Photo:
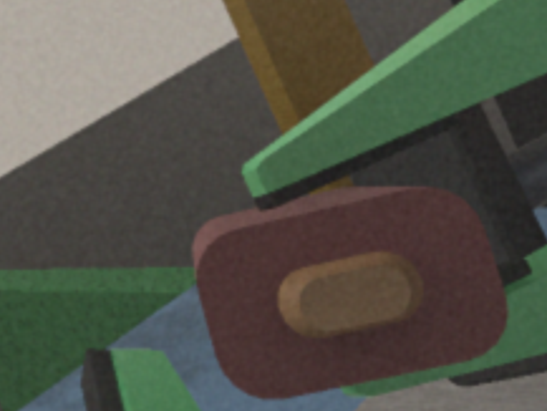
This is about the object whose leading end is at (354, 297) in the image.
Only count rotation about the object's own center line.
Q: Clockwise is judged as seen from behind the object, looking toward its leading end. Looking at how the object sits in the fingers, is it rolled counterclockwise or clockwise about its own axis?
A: counterclockwise
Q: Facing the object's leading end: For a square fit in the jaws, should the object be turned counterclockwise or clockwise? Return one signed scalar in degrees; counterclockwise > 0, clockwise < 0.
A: 9
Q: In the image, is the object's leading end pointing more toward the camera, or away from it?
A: toward
